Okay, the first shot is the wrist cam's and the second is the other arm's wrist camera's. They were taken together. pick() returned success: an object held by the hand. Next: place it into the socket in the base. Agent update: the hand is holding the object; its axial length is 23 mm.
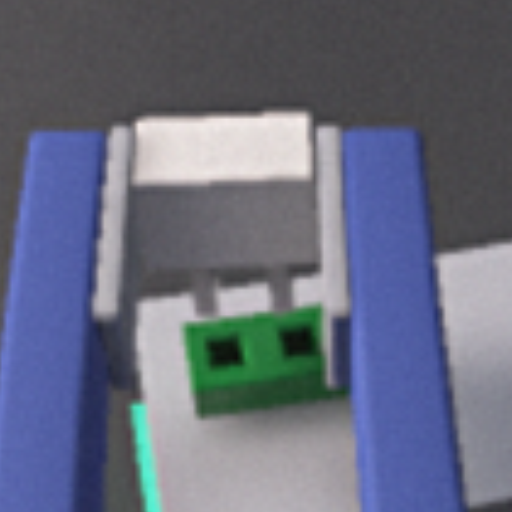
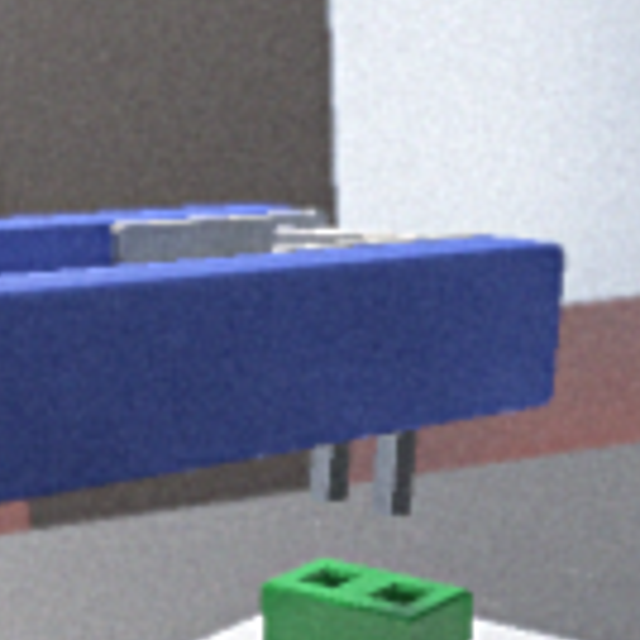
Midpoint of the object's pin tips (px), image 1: [245, 306]
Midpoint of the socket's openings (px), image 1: [263, 345]
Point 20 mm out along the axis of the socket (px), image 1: [250, 242]
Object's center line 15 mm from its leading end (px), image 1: [230, 204]
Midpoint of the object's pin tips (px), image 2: [358, 506]
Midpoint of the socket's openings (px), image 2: [364, 585]
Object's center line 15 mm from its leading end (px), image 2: [373, 329]
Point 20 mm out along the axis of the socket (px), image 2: [358, 356]
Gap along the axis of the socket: 6.7 mm
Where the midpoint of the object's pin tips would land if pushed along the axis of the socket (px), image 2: [360, 579]
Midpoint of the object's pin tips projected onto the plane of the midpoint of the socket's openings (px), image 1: [250, 338]
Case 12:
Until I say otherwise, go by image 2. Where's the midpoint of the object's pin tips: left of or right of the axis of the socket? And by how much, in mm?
0.3 mm left
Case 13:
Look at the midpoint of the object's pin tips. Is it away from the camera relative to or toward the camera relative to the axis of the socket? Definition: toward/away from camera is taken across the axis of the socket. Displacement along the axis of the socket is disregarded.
Away
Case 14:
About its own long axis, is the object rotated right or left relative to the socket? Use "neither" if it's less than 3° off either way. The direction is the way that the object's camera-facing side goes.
Left
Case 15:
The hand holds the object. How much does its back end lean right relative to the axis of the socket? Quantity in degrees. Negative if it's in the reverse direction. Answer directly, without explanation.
6
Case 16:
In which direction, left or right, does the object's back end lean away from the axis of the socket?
Right
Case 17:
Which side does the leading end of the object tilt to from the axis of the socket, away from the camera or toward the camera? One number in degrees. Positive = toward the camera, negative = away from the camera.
8
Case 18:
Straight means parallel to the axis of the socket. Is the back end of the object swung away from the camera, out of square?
Yes
